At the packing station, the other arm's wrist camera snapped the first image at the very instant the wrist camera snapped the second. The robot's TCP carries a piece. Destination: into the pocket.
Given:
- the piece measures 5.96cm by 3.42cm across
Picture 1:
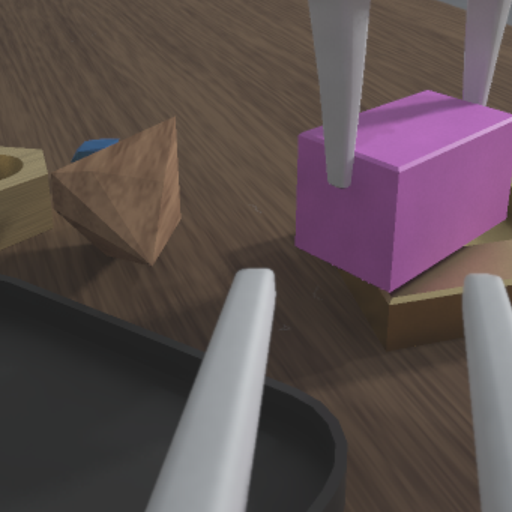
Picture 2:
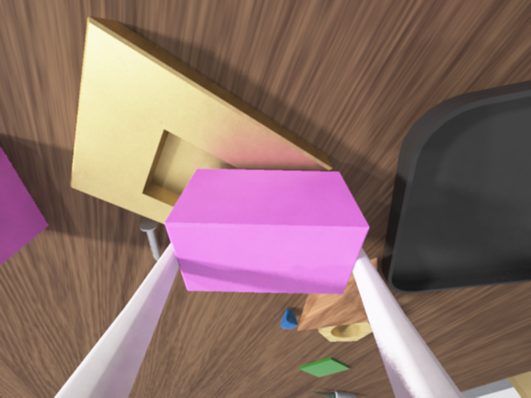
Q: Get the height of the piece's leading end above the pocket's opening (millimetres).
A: 3
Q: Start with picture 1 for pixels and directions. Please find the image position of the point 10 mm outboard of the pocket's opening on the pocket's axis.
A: x=456, y=189
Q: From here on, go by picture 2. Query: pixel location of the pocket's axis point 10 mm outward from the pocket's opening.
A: x=212, y=208
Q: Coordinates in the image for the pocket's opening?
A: x=217, y=195
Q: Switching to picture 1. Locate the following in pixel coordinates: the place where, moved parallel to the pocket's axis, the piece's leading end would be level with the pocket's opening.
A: x=405, y=241
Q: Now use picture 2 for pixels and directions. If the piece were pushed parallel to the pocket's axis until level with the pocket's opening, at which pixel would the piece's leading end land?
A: x=267, y=198
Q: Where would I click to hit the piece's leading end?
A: x=267, y=201
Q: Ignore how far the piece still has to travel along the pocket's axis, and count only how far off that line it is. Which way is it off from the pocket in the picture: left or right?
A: Right
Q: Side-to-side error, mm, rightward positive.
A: 24 mm
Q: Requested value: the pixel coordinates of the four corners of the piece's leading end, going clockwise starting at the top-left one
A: x=200, y=169, x=336, y=172, x=323, y=228, x=210, y=226
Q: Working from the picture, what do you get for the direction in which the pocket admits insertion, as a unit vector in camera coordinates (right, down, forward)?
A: [0.01, -0.58, 0.82]
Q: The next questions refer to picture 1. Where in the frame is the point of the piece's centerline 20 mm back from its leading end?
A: x=411, y=173
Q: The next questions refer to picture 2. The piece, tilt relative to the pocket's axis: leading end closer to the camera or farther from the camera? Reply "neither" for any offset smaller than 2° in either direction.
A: neither
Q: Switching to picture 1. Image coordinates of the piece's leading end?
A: x=405, y=234
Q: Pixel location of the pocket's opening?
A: x=453, y=217
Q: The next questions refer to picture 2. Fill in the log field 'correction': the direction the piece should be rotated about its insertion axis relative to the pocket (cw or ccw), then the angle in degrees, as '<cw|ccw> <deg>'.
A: cw 31
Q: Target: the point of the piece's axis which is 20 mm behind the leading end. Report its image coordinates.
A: x=266, y=232
